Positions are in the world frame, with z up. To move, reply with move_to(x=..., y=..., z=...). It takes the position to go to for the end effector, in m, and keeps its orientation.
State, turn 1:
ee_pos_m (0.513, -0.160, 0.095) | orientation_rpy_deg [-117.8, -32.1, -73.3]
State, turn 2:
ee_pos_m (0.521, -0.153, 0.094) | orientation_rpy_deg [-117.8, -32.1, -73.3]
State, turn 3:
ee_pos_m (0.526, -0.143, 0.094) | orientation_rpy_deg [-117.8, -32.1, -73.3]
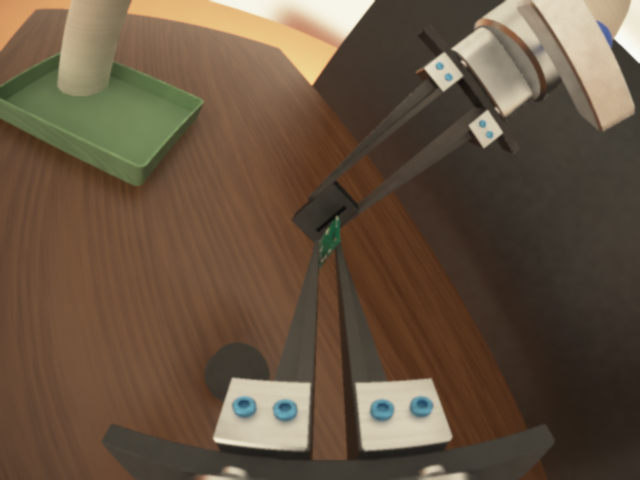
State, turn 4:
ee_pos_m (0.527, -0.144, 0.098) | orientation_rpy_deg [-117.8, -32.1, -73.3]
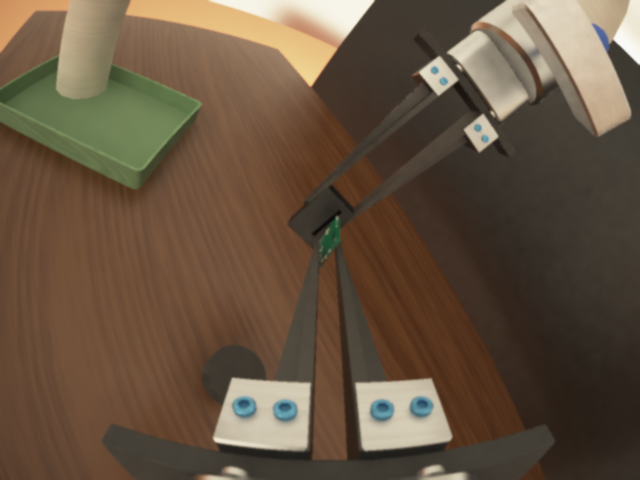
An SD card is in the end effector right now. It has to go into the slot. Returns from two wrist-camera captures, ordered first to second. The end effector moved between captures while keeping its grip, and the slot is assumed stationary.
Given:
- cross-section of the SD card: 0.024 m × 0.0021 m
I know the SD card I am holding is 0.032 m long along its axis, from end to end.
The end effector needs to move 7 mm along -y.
move_to(x=0.527, y=-0.151, z=0.098)
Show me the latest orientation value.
[-117.8, -32.1, -73.3]
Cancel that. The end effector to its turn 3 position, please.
move_to(x=0.526, y=-0.143, z=0.094)
